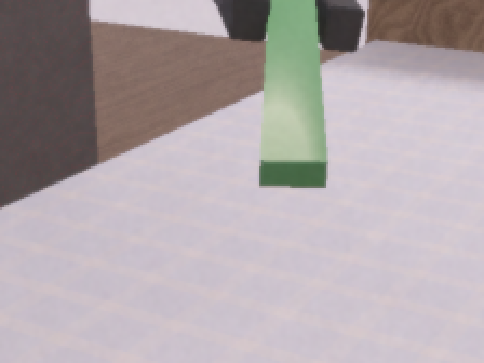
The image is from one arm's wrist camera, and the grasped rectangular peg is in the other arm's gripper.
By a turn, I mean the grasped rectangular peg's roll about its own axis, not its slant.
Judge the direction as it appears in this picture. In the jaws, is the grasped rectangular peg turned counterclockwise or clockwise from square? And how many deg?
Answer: counterclockwise, 9°

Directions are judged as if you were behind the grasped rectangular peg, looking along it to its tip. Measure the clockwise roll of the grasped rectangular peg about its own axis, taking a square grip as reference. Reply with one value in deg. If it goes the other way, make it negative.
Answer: +9

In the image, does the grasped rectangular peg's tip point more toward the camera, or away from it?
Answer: toward
